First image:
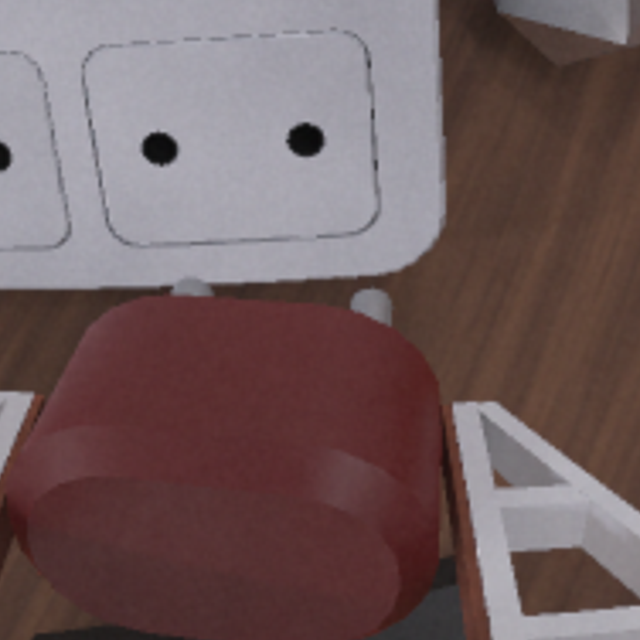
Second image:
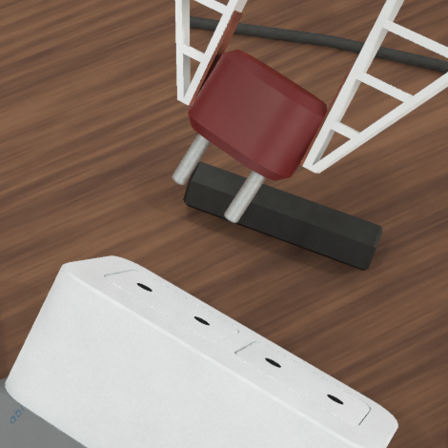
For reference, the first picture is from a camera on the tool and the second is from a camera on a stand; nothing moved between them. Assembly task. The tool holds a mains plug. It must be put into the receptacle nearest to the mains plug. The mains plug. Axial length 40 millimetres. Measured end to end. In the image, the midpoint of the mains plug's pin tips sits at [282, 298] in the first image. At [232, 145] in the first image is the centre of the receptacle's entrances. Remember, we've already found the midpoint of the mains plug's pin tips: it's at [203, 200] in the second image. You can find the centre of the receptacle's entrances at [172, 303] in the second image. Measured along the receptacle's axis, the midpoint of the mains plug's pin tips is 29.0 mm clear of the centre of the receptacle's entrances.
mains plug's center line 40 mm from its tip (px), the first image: [208, 567]
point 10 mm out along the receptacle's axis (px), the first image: [225, 180]
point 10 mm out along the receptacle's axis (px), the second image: [188, 272]
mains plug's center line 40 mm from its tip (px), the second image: [281, 77]
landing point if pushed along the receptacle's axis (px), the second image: [157, 290]
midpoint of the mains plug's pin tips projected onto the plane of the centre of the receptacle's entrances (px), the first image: [289, 175]
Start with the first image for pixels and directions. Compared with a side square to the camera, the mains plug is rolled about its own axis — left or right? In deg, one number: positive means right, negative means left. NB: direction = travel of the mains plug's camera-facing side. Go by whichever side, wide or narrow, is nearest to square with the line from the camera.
-13
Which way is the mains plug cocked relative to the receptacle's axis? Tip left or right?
right
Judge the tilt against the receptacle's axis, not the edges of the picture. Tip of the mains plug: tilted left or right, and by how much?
Right by 6°
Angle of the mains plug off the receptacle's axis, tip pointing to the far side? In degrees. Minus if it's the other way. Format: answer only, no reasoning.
1
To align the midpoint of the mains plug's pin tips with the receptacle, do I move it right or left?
left
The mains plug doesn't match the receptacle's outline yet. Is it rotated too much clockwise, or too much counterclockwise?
It's rotated too much clockwise.
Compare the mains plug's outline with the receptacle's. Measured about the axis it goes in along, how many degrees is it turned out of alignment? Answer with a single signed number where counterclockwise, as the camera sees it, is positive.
-4 degrees
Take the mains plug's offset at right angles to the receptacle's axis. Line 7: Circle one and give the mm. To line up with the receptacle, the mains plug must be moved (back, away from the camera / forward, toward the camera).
Forward, toward the camera, 3 mm
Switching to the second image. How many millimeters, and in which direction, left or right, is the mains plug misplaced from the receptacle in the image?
6 mm, left
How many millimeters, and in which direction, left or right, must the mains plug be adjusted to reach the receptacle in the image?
6 mm, right
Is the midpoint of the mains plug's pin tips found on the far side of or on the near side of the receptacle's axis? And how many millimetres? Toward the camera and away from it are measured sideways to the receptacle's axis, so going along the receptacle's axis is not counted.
far side, 6 mm
